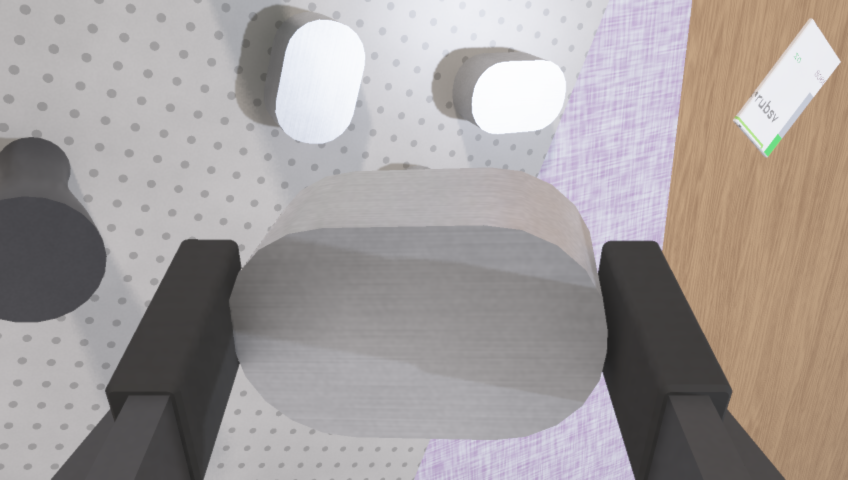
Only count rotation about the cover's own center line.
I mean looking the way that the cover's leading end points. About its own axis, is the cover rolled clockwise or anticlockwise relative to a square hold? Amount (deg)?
5° anticlockwise
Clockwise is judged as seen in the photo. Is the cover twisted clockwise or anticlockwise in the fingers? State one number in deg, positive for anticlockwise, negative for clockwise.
5
